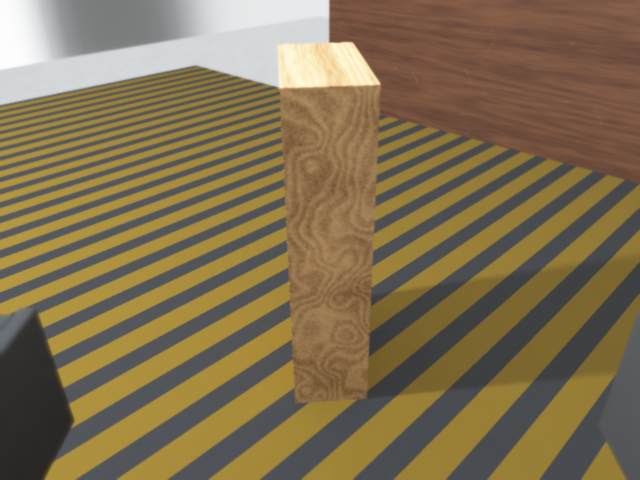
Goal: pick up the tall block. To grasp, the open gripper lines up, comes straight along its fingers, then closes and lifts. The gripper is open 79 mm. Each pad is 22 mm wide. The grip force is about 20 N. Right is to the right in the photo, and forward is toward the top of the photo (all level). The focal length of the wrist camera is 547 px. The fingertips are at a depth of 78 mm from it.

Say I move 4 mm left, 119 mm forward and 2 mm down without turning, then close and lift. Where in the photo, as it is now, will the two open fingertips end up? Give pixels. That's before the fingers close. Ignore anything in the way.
[195, 118] and [433, 117]

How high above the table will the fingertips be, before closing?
96 mm

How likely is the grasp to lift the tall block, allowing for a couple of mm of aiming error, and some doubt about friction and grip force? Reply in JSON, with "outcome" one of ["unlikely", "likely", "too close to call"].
{"outcome": "likely"}
